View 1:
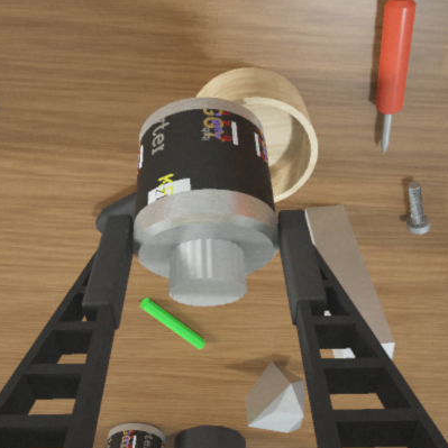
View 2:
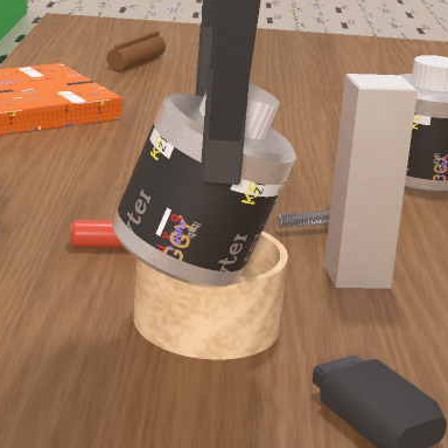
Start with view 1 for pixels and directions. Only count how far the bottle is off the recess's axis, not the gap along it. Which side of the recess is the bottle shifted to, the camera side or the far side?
The camera side, 14.7 mm.
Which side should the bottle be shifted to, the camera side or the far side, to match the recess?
The far side, 14.7 mm.
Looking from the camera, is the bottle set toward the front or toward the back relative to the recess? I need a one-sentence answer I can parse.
It is set toward the front.
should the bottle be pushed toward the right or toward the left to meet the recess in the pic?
toward the right
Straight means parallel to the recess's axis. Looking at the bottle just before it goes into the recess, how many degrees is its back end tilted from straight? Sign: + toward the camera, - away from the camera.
-19°
